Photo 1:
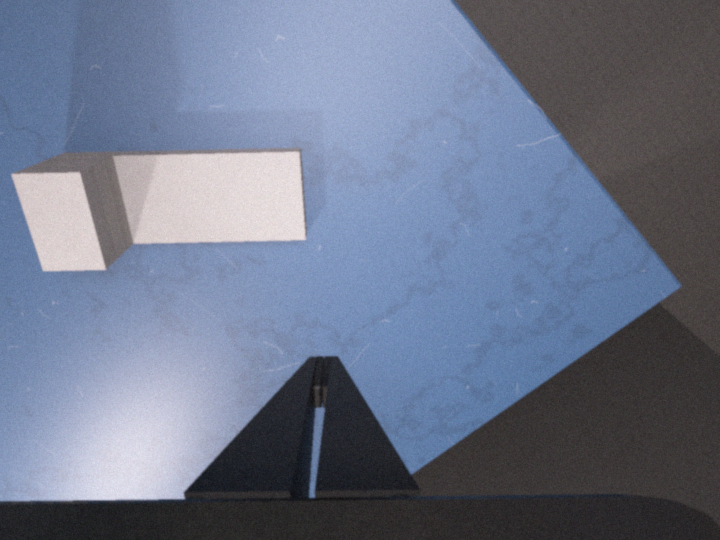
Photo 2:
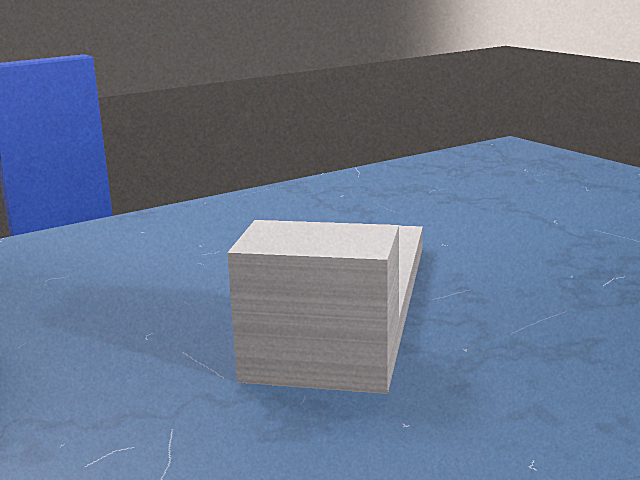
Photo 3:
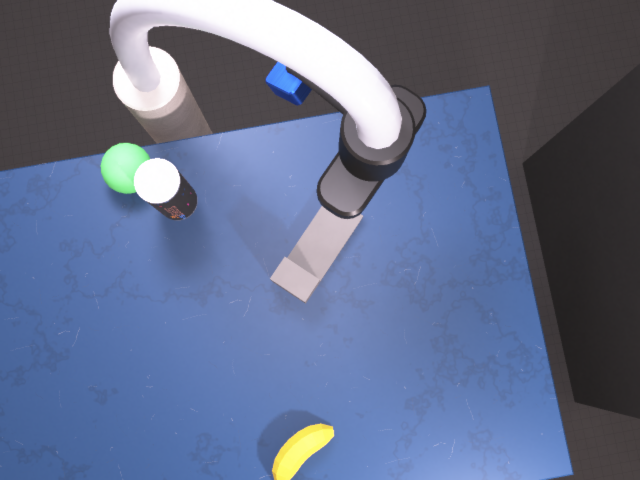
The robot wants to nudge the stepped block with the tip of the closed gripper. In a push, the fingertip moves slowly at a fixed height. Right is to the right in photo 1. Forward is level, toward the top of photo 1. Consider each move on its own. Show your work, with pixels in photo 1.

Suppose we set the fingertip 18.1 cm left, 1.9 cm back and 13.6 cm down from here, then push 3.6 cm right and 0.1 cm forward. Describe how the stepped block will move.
Center of mass: [142, 203]
Path: [21, 250] to [85, 248]
Looking along the push, its line passes 2.2 cm right of the center of mass.
Pushing on the right turns it counterclockwise.
Answer: It slides, and turns counterclockwise by about 5° (seen from above).

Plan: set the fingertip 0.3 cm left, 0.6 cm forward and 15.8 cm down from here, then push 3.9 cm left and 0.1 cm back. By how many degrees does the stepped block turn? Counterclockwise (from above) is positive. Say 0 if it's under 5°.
Center of mass: [142, 203]
Path: [334, 194] to [267, 196]
The line of the push goes through the center of mass.
That leaves almost no lever to turn it.
Answer: 0
